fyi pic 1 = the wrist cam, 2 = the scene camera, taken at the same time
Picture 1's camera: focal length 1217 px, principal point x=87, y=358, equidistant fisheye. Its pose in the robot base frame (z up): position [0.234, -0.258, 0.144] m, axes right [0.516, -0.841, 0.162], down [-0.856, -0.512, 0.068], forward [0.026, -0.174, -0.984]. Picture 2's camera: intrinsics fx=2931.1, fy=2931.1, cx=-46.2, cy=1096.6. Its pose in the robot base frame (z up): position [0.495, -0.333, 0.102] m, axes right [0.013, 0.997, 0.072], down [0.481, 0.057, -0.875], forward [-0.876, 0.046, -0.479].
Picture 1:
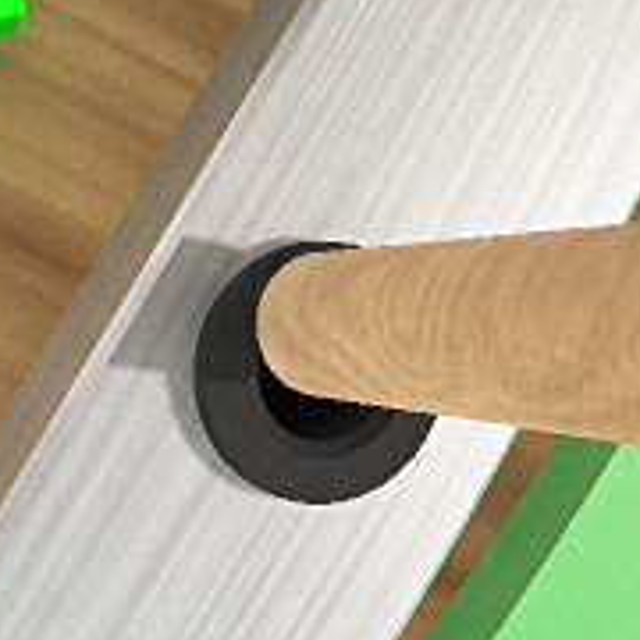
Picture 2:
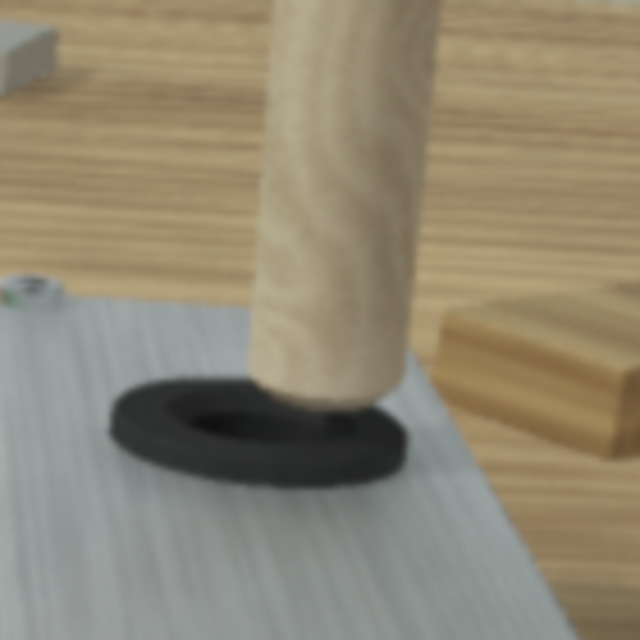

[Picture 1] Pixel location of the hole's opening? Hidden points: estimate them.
x=328, y=374
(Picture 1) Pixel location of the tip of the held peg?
x=315, y=324
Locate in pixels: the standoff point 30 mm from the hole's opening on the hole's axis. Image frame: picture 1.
x=470, y=407
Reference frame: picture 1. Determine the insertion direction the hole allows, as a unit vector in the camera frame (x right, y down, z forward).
[-0.16, -0.07, 0.98]
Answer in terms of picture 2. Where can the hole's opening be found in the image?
x=260, y=416
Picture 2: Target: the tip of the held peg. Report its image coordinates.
x=325, y=389
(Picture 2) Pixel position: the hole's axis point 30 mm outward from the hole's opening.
x=305, y=50
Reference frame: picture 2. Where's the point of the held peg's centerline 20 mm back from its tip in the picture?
x=345, y=148
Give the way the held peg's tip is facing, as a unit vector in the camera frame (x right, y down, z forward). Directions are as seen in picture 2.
[-0.01, 0.84, 0.54]
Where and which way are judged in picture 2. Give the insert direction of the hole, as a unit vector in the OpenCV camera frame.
[-0.07, 0.87, 0.48]
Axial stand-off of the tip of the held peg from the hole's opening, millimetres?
3.4 mm
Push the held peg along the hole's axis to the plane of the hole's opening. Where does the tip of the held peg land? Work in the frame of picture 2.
x=319, y=429
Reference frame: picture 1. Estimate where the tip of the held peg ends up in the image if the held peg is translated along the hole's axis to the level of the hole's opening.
x=303, y=322
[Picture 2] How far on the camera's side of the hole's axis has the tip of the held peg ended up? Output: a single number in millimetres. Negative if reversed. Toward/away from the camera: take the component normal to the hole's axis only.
2.2
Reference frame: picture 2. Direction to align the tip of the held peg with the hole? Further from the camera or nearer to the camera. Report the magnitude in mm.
2.2 mm further
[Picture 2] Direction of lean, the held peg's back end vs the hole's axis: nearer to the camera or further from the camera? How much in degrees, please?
5 deg nearer
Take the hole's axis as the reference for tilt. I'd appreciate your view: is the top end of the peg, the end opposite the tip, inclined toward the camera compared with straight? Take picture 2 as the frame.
Yes
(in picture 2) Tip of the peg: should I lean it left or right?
Left.
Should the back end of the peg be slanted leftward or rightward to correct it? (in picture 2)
It should be slanted rightward.
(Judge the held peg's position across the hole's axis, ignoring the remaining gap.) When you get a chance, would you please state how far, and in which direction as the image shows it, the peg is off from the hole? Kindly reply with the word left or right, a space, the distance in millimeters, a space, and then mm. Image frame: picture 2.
right 5.2 mm
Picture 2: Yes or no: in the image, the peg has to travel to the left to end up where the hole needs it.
Yes
